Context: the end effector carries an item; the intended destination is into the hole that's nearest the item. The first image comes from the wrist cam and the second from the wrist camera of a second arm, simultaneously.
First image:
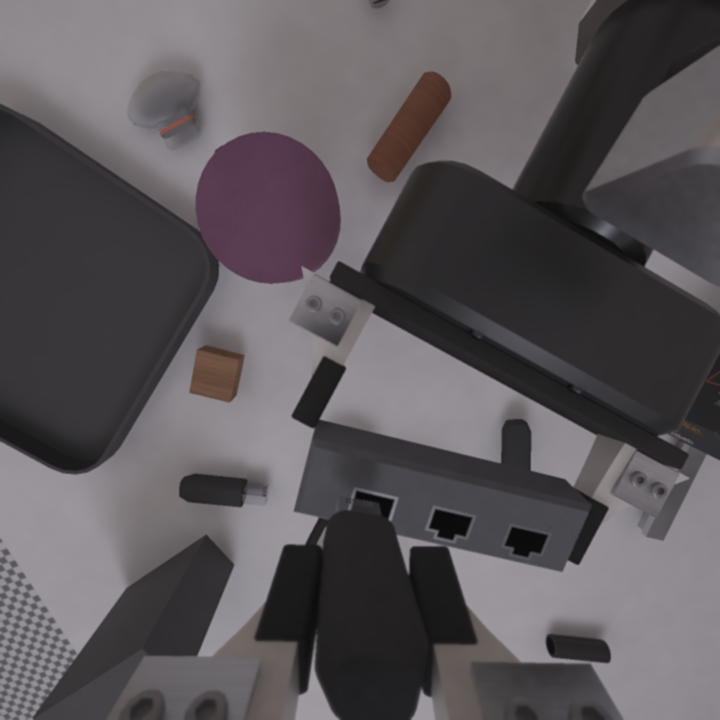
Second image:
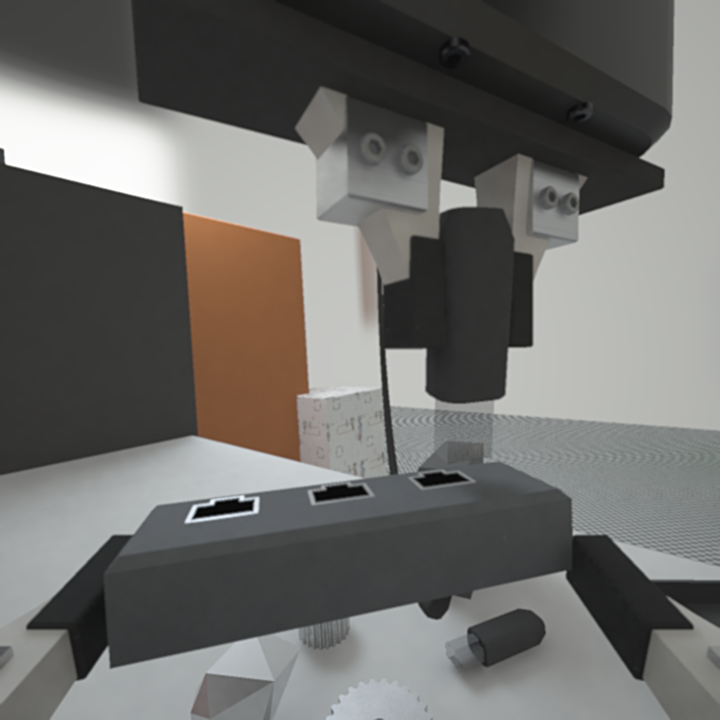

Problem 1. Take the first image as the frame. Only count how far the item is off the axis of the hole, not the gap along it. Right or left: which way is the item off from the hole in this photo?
It's off to the left.
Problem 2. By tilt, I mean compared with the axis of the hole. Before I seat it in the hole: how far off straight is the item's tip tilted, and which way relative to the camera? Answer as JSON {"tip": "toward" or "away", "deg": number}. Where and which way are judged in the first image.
{"tip": "away", "deg": 8.8}
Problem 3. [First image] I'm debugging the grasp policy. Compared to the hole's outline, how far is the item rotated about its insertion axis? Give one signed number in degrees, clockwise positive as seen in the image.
-2.6°
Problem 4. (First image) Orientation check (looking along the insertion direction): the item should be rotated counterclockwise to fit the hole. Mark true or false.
False
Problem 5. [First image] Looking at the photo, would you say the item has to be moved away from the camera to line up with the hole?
Yes
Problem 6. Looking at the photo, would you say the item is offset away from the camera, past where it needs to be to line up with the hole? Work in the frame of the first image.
No
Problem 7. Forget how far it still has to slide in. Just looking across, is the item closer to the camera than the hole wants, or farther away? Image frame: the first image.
closer
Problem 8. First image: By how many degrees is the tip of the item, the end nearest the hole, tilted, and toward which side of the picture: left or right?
3.1° to the left
